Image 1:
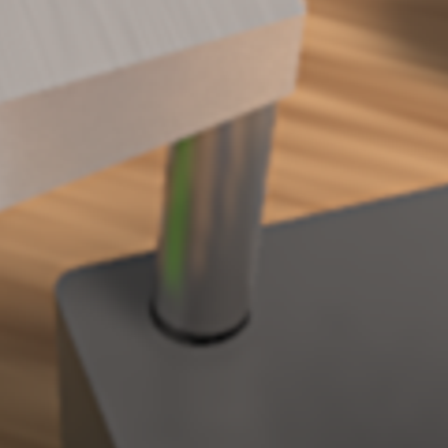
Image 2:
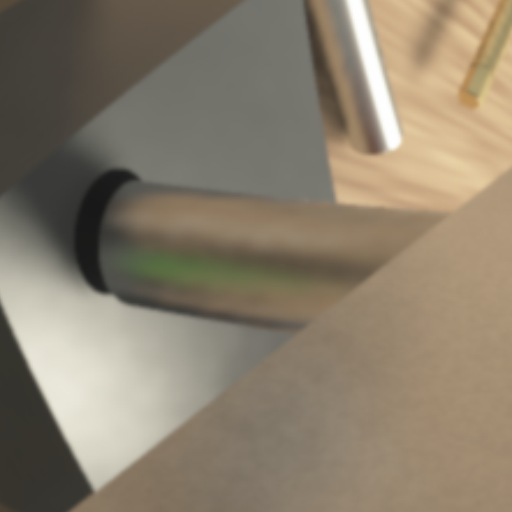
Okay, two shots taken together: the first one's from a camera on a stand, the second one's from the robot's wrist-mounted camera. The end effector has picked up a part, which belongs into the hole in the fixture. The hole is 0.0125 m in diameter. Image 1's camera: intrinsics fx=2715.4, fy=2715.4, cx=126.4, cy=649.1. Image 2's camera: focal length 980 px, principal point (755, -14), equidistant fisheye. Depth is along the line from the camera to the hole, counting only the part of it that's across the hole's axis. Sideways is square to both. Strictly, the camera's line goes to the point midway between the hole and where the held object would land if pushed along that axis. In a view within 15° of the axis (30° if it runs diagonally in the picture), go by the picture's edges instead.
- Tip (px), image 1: (201, 299)
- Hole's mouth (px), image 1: (199, 309)
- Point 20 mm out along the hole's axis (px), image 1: (202, 189)
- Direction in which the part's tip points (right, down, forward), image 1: [-0.07, 0.63, 0.77]
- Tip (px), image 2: (135, 243)
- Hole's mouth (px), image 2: (115, 232)
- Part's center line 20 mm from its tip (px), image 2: (317, 268)
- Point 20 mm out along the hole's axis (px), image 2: (286, 272)
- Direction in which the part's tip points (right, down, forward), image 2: [-1.00, -0.02, 0.00]
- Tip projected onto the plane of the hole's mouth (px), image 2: (116, 238)
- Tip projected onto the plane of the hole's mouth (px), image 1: (200, 313)
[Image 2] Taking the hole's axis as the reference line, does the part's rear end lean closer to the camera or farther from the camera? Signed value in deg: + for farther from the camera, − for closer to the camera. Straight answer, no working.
3
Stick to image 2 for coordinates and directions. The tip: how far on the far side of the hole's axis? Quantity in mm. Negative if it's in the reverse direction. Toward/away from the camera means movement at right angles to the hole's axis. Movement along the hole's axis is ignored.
0.4
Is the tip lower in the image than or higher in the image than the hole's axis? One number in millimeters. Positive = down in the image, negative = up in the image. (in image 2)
0.6
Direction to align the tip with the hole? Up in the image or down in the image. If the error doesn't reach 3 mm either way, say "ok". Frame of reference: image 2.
ok
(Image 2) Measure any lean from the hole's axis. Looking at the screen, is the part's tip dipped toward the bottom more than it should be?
Yes
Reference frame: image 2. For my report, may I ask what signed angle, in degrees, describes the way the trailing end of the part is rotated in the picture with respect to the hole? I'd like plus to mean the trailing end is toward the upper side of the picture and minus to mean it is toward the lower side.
+4°
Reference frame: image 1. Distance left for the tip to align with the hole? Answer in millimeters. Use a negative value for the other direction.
0.1
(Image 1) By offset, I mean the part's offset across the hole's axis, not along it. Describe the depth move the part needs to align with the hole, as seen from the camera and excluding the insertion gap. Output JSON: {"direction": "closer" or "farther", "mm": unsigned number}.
{"direction": "farther", "mm": 0.7}
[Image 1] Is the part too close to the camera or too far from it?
Too close
